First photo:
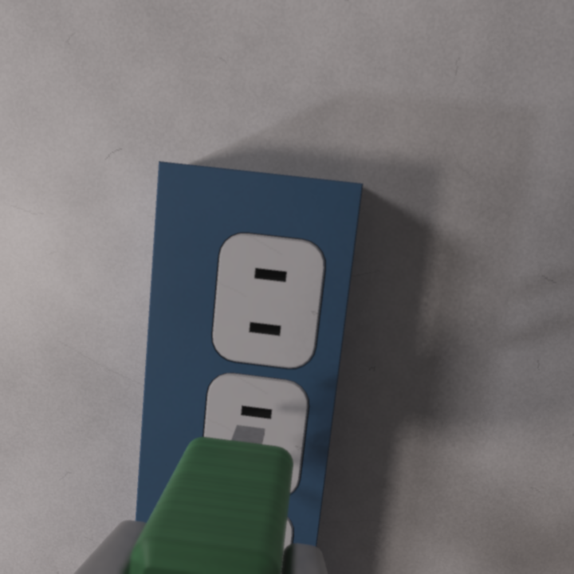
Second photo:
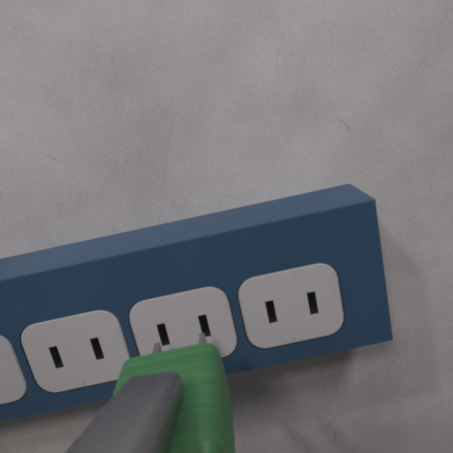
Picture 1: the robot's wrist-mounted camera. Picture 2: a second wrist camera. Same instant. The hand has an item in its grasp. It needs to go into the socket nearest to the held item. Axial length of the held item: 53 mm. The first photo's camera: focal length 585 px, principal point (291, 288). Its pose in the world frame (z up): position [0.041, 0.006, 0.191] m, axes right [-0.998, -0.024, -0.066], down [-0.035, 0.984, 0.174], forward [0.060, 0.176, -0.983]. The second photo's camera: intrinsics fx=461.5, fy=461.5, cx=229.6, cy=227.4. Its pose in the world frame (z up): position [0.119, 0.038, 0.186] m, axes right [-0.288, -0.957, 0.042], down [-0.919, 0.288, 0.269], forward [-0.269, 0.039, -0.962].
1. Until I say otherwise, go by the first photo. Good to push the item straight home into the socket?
Yes. It's lined up and straight, so push it straight in.
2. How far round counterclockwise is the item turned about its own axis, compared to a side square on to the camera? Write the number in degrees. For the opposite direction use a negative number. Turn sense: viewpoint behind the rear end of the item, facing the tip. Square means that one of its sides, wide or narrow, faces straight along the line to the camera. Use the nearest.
10
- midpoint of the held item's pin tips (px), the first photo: (248, 455)
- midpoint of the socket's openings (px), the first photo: (253, 437)
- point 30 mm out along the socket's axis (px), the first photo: (233, 504)
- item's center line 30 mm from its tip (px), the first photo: (225, 534)
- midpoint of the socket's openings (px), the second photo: (183, 330)
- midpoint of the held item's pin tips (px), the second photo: (182, 347)
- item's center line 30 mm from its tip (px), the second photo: (174, 418)
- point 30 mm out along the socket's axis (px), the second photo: (177, 390)
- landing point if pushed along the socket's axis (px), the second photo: (183, 330)
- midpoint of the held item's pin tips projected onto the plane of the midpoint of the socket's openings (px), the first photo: (253, 437)
